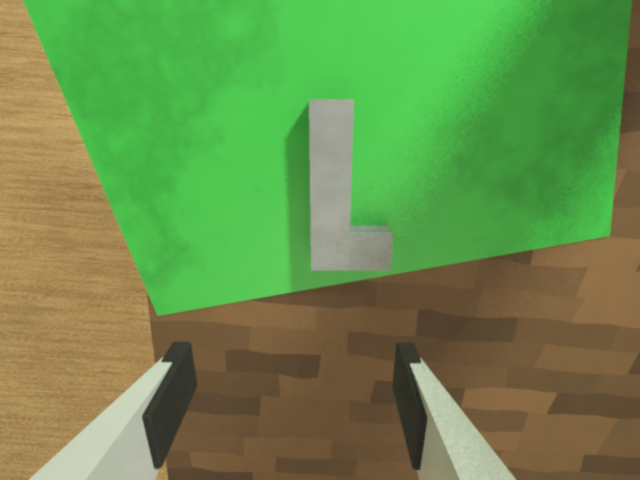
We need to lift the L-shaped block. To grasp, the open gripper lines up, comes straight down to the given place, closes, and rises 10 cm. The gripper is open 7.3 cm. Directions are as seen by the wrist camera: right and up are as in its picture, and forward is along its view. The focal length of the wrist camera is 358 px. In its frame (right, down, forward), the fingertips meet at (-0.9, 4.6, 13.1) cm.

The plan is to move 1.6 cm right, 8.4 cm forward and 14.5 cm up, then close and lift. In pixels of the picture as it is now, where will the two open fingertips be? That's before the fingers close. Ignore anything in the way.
(270, 74) and (391, 74)

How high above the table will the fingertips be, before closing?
1.5 cm

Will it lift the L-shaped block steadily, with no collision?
No.
